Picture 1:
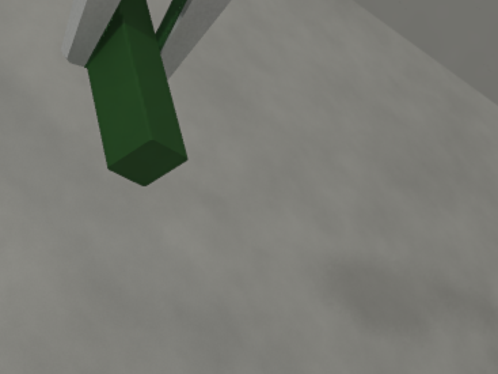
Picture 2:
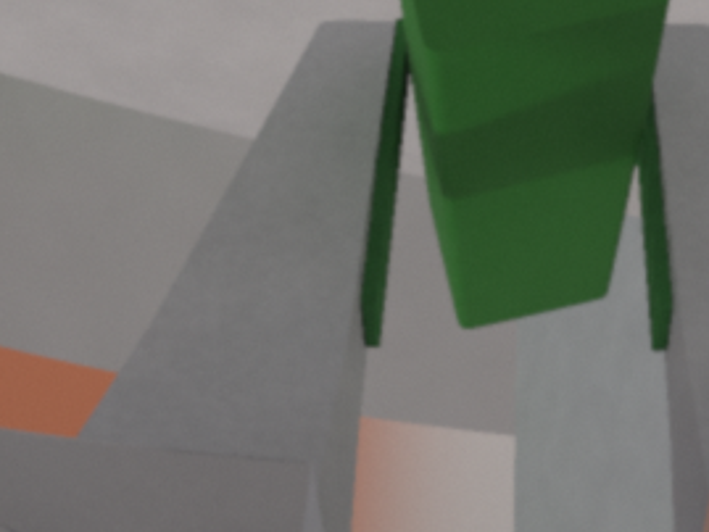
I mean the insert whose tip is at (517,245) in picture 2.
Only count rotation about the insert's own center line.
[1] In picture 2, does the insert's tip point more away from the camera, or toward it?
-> away

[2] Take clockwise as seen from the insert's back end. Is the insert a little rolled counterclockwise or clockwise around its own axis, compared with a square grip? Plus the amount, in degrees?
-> counterclockwise, 14°

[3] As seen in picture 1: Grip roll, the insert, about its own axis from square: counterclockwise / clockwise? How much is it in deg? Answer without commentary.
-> clockwise, 14°

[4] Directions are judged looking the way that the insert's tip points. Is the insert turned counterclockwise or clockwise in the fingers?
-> counterclockwise
